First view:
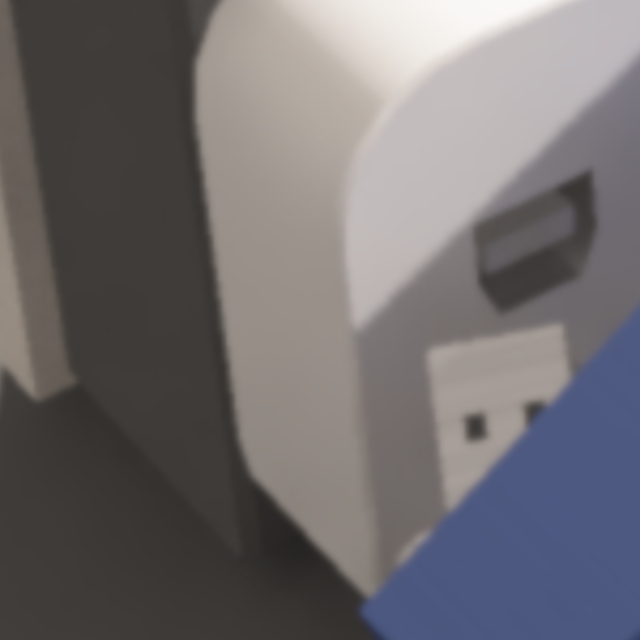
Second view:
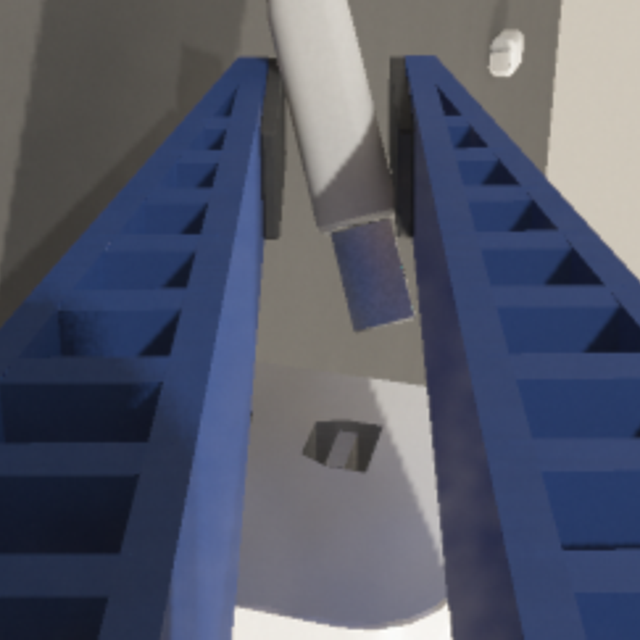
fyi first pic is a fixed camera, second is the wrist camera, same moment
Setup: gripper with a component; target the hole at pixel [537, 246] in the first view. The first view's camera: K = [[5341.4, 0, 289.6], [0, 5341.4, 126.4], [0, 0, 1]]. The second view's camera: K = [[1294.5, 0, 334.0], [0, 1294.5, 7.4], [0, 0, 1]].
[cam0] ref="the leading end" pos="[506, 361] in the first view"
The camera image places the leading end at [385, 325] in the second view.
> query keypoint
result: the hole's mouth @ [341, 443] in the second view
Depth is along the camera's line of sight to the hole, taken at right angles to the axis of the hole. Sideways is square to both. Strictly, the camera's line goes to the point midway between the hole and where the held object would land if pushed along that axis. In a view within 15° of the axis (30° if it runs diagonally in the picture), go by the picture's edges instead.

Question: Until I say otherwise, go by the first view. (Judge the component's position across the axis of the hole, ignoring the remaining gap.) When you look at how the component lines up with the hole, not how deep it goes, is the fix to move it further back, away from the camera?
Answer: Yes

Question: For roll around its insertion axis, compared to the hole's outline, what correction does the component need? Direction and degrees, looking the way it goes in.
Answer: Clockwise 15°

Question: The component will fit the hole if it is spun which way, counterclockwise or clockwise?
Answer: clockwise

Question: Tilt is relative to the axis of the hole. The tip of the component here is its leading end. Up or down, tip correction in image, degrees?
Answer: Down 33°

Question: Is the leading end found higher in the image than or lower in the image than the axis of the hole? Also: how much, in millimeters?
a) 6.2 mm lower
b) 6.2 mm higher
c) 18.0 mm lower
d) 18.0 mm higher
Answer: a
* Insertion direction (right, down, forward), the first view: [-0.52, -0.50, 0.69]
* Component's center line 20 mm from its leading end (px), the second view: [345, 160]
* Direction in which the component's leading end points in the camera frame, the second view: [0.24, 0.95, -0.21]
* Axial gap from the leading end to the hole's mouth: 10.6 mm
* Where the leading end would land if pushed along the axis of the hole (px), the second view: [384, 401]
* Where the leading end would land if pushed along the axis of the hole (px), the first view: [409, 266]

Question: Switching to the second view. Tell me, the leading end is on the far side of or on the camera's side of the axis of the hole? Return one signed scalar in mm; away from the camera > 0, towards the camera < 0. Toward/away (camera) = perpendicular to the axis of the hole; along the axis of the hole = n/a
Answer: 7.9

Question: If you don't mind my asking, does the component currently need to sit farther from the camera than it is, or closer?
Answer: closer
